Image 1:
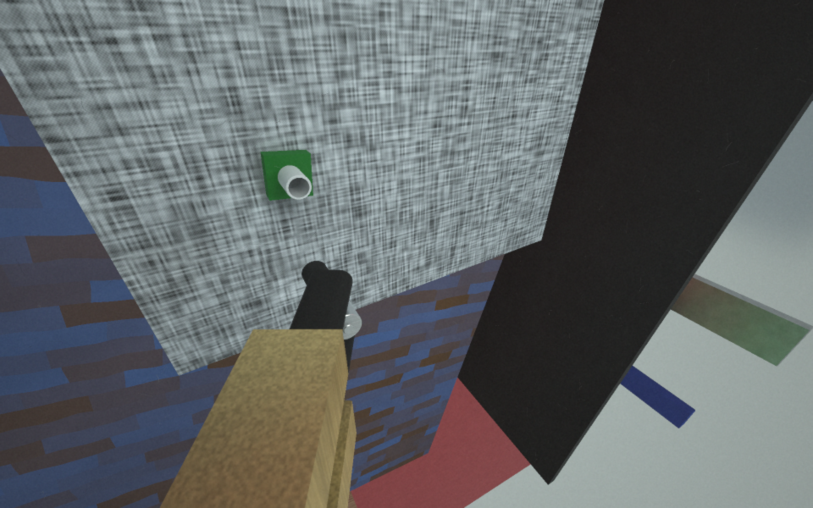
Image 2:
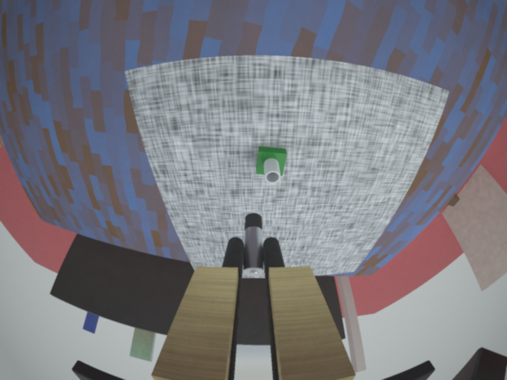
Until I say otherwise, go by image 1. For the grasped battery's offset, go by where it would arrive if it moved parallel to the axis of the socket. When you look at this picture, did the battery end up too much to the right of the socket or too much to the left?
left

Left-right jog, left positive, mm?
-15.1 mm

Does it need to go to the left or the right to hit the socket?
right

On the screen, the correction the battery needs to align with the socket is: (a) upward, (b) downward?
(a) upward

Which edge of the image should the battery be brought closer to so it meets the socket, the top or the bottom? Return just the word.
top

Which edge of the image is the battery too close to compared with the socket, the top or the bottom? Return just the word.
bottom
